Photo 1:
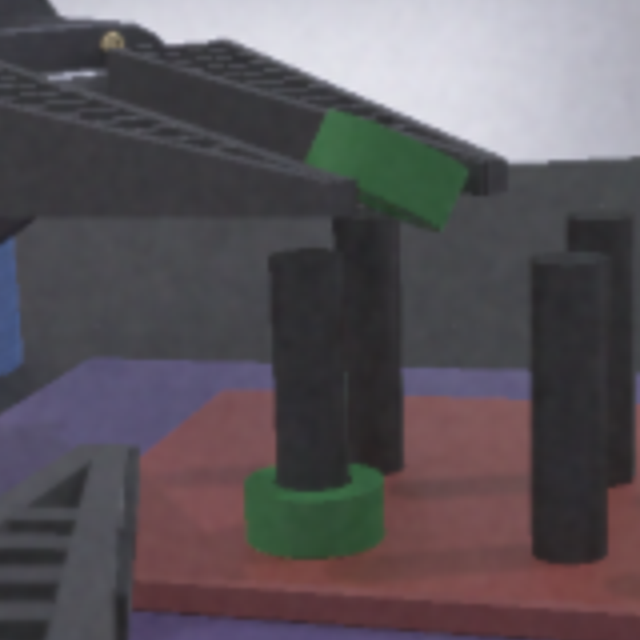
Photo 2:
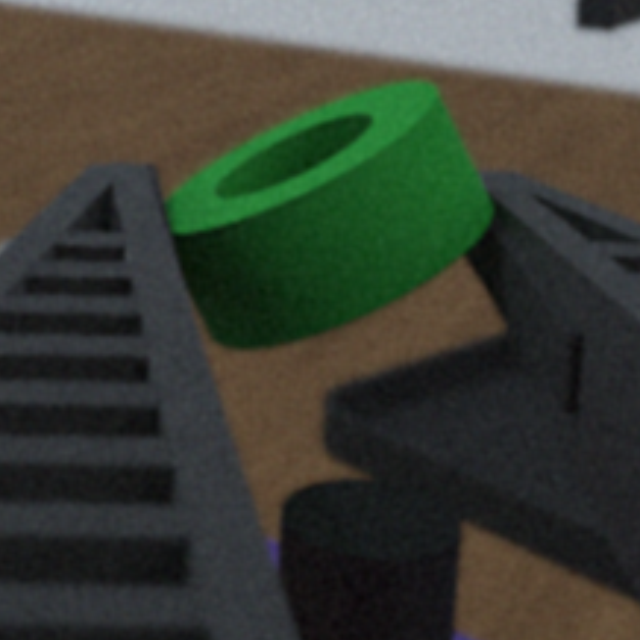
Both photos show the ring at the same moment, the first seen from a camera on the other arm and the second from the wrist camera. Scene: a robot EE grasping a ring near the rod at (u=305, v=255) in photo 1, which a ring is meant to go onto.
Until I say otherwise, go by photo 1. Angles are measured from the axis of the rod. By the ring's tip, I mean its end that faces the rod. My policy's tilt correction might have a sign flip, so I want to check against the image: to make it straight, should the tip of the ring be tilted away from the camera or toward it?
The tip should be tilted away from the camera.
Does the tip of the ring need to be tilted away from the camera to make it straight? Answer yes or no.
yes
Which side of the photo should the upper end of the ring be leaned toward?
The left.
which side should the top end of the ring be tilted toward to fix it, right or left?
left
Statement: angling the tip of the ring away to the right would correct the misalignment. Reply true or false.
true
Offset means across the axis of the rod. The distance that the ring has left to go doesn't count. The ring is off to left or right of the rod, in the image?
Right
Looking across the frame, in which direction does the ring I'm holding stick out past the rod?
To the right.
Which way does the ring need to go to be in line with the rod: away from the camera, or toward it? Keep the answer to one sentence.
It needs to go away from the camera.
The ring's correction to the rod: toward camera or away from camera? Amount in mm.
Away from camera, 16.1 mm.
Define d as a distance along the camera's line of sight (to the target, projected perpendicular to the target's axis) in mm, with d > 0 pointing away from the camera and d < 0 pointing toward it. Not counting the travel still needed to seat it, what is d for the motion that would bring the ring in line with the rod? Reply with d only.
16.1
